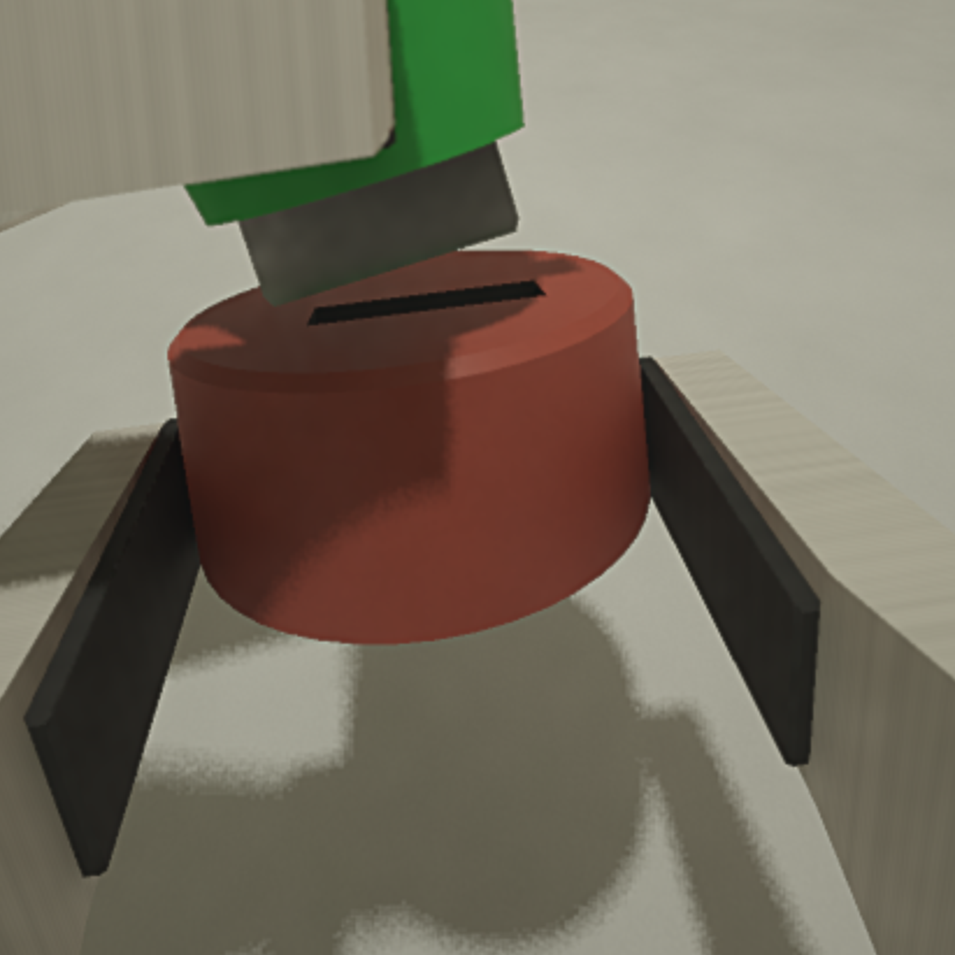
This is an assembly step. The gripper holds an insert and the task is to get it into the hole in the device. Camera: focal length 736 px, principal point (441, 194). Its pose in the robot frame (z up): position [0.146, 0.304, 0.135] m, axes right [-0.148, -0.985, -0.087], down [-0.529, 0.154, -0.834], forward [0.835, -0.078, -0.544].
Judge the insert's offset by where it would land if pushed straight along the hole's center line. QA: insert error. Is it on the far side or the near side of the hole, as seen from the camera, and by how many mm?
Near side, 8.2 mm

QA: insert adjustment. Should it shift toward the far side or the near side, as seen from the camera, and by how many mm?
Far side, 8.2 mm

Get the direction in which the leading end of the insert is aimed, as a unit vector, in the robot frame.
[-0.45, -0.15, -0.88]

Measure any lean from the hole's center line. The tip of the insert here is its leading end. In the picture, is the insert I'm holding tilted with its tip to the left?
No

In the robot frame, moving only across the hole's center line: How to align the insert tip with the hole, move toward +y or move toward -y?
-y

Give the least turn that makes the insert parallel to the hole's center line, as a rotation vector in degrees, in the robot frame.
[9, 0, -5]

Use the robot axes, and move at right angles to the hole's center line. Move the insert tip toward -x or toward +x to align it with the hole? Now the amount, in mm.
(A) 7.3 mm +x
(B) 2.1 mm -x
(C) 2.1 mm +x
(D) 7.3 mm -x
A

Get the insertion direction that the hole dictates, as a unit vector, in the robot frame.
[-0.45, 0.03, -0.89]
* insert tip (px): (396, 262)
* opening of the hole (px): (426, 301)
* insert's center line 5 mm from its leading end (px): (379, 210)
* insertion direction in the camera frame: [0.11, 0.99, 0.11]
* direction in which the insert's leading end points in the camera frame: [0.29, 0.95, 0.12]
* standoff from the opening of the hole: 6.1 mm
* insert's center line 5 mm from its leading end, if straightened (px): (389, 208)
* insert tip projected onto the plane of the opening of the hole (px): (404, 327)
